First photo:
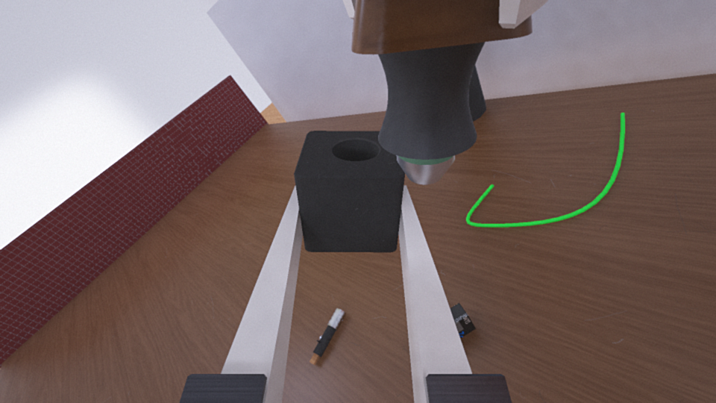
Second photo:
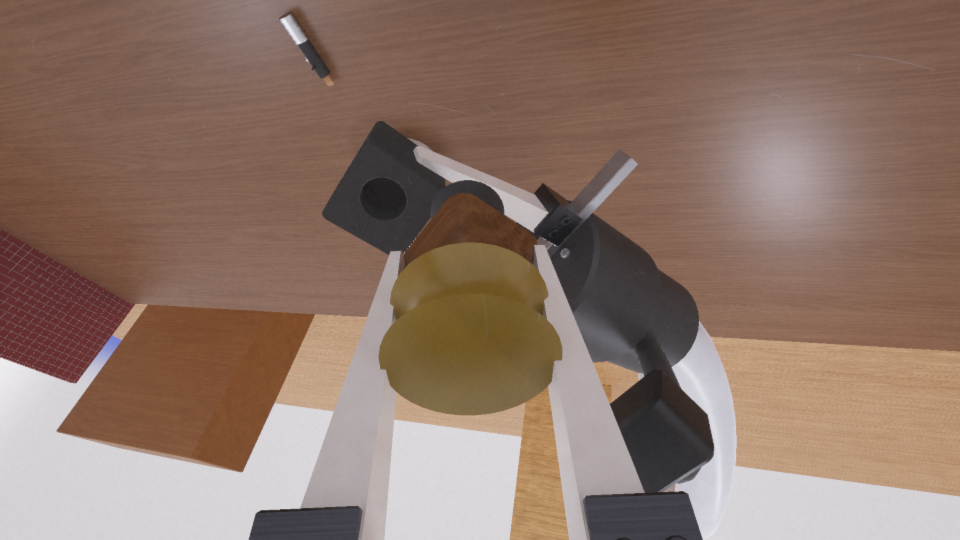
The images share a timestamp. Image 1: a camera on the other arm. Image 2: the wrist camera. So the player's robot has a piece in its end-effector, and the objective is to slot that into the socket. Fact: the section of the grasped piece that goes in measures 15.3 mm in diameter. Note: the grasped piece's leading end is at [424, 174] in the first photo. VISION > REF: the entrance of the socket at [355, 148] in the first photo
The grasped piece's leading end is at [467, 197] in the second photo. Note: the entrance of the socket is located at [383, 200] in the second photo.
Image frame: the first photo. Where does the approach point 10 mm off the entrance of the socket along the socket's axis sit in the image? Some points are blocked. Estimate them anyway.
[355, 121]
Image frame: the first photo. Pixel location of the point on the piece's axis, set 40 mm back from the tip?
[430, 6]
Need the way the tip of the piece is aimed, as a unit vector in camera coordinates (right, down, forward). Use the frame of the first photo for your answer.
[0.11, 0.78, 0.61]
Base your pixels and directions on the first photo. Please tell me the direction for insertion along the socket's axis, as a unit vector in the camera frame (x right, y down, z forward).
[0.00, 0.80, 0.60]
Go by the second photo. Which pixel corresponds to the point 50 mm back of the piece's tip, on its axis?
[469, 287]
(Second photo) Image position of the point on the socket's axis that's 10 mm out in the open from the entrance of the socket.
[380, 211]
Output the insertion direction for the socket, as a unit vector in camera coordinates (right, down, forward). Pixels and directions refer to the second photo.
[-0.09, -0.53, 0.84]
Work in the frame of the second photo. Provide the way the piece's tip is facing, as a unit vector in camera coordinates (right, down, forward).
[-0.04, -0.61, 0.79]
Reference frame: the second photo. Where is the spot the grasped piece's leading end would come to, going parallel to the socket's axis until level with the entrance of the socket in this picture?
[466, 193]
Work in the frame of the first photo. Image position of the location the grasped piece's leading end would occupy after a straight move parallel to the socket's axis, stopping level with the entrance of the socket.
[422, 185]
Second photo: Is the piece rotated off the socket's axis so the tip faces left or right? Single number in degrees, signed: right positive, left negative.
2.2
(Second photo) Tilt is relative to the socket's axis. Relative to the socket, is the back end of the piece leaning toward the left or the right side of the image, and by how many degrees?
Toward the left side, 2.2 degrees
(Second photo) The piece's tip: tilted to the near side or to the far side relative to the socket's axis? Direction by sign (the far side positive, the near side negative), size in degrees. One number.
-5.9
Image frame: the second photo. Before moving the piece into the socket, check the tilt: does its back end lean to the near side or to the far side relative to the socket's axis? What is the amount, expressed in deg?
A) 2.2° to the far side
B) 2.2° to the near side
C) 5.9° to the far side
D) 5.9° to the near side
C
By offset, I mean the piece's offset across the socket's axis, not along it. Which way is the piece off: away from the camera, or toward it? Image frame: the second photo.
toward
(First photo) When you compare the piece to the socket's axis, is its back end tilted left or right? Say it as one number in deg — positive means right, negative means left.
-6.1
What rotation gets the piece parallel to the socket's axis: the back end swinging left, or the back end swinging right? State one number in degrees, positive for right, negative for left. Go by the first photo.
6.1
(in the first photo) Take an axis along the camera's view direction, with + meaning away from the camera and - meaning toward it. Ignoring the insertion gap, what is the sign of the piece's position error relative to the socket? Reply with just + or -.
-
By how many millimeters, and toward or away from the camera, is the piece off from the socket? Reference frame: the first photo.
21 mm toward the camera.
